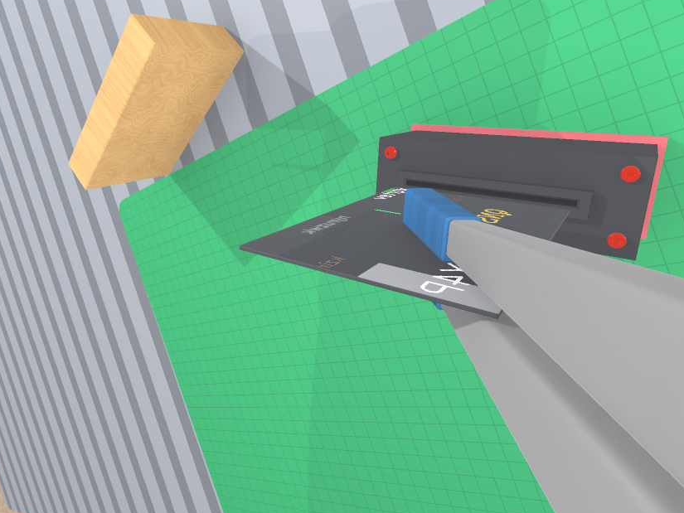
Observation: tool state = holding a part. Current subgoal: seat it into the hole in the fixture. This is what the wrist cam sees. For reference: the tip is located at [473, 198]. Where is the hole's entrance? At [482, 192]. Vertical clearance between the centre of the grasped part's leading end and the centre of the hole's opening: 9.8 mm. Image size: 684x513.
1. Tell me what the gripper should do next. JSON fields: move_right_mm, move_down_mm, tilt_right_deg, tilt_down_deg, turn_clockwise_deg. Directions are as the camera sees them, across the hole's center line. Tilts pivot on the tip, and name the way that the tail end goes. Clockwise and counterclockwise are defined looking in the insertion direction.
{"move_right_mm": 0.2, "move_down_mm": -0.2, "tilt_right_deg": 0, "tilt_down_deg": 0, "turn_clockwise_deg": 0}
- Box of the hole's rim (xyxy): [406, 180, 575, 207]
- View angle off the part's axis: 18°
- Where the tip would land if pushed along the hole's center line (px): [482, 193]
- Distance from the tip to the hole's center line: 0.0003 m
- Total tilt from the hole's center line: 0°
